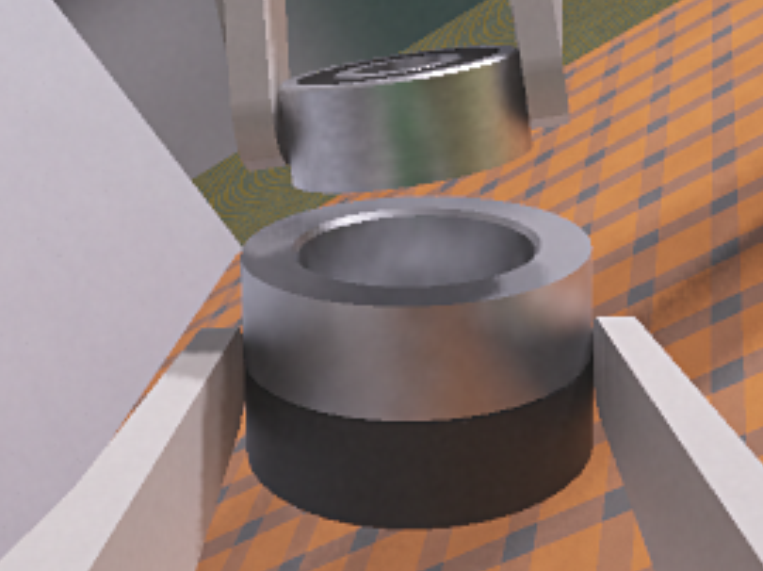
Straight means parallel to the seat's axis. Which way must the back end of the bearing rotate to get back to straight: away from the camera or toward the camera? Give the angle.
Toward the camera, 3.7°
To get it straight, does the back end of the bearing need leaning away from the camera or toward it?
Toward the camera
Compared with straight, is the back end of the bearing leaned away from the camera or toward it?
Away from the camera
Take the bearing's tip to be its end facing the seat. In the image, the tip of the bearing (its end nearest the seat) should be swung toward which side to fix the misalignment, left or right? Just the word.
left
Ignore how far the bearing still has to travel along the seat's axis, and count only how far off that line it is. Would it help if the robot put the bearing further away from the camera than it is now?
Yes
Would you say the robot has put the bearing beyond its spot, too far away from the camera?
No
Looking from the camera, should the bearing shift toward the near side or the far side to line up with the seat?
Far side
